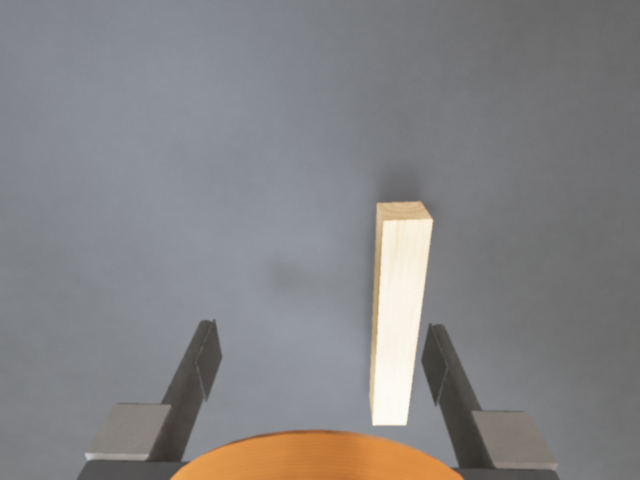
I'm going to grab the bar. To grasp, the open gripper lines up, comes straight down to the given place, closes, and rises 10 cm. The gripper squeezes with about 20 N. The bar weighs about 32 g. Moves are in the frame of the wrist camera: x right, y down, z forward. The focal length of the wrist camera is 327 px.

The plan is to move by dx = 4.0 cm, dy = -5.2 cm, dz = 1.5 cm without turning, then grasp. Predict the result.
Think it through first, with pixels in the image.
Open fingertips: (323, 208) and (507, 210)
Their height above the table: 1.1 cm
Way in: clear.
The fingers overlap it by 0.8 cm from their tips.
Width at the pads: 1.9 cm
Once gripped, the pads press on it head-on.
Weight: about 32 g
Center of mass: (393, 329), 6.7 cm horizontally from the middle of where it's gripped
The pads can hold that.
Answer: It's held firmly, and lifts cleanly.
